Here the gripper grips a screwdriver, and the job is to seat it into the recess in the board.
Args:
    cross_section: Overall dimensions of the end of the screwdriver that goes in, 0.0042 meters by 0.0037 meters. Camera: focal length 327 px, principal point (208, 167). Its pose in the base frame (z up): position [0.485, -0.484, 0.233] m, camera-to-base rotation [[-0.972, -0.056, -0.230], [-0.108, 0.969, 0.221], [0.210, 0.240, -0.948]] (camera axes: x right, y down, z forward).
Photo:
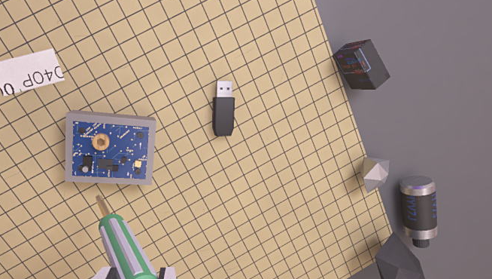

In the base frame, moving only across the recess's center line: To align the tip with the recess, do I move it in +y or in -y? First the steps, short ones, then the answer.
Move right ≈ 2.0 mm, along [-0.99, -0.11, 0.00]
Move down in the image ≈ -31.9 mm, along [-0.11, 0.99, 0.00]
y: 2.0 × -0.11 + -31.9 × 0.99 = -31.8 mm
Final answer: -y

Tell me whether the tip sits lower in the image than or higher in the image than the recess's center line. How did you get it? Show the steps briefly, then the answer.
Tip at (98, 197), recess at (100, 142)
Gap along the axis ≈ 15.5 mm
Pushed straight in, it lands at (101, 190)
Its miss has a component of 47.6 px down in the image
Scale that way ≈ 1.49 px/mm
Offset = 47.6 / 1.49 = 31.9 mm
Final answer: lower

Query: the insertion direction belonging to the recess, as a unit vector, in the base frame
[0.00, 0.00, -1.00]

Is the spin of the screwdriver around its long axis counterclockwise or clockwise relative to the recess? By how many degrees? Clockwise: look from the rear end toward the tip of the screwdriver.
Hard to tell from this view: probably between 1° counterclockwise and 37° counterclockwise. I'd look again from closer, or from another side.

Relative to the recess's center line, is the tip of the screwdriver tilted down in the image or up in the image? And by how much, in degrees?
up, 2°

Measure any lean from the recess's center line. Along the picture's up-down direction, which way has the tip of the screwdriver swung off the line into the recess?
Upward

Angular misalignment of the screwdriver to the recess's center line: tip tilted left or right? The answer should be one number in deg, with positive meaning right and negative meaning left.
-14

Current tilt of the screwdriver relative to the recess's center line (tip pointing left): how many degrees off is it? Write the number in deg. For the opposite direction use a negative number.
+14

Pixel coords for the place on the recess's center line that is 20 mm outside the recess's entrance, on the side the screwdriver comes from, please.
(97, 148)

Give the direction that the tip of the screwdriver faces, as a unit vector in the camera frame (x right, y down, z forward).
[-0.44, -0.25, 0.86]
